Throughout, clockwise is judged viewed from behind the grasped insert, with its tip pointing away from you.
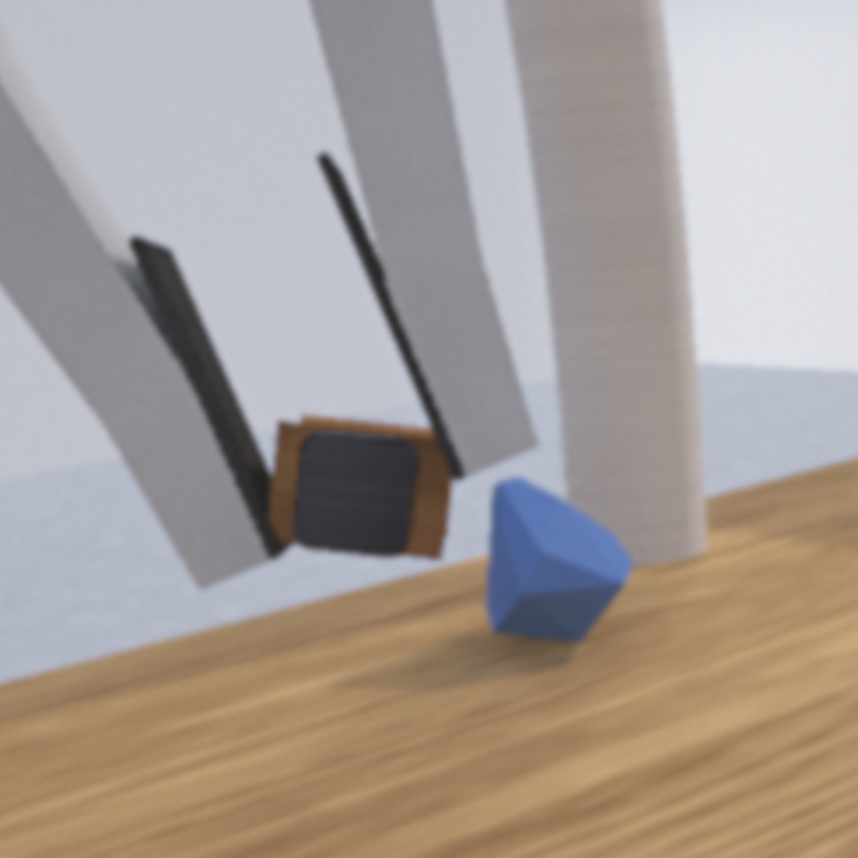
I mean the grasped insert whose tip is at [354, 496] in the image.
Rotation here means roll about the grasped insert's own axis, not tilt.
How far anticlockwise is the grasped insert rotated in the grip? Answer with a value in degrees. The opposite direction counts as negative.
29
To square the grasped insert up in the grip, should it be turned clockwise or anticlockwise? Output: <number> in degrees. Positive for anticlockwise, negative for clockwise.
-29
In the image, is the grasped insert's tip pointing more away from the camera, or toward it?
Toward
